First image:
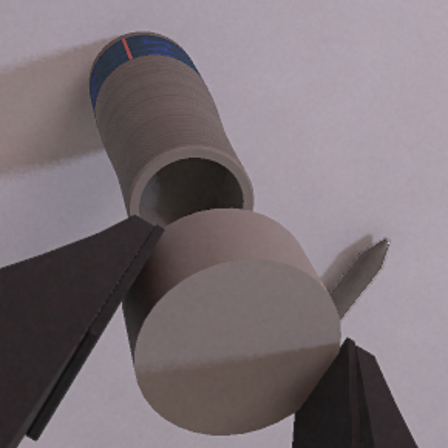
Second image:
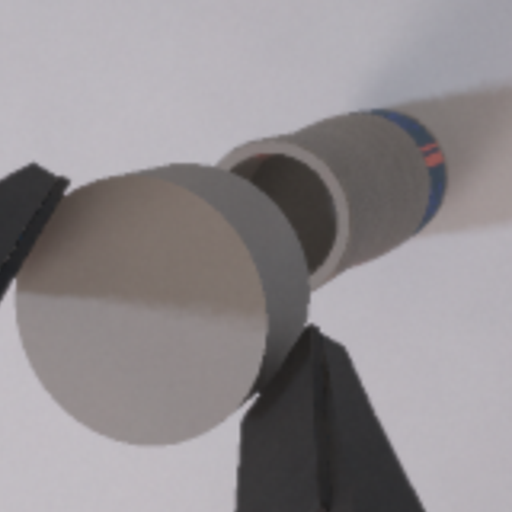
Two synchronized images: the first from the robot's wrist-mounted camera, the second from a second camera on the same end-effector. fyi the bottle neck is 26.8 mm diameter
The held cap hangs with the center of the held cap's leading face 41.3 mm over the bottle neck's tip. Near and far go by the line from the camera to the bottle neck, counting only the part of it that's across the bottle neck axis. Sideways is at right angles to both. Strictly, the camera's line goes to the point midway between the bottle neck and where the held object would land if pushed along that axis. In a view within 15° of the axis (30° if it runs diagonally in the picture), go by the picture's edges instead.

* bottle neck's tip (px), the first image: (192, 206)
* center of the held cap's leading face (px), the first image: (218, 293)
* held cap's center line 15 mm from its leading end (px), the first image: (237, 342)
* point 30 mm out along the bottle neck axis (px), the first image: (220, 276)
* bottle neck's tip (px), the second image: (272, 220)
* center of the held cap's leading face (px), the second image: (191, 286)
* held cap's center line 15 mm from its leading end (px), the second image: (144, 309)
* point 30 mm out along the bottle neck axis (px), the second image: (205, 247)
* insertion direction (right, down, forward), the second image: [0.29, -0.13, 0.95]
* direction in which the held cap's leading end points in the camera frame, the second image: [0.29, -0.13, 0.95]
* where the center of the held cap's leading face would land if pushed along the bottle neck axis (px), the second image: (285, 241)
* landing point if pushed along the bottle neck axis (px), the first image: (180, 193)
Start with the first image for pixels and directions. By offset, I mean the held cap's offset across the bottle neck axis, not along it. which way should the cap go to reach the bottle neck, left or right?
right
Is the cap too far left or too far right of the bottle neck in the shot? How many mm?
Left, 1 mm
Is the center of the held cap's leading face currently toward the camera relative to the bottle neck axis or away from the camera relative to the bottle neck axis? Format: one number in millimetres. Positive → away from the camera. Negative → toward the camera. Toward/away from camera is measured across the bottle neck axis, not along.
-4
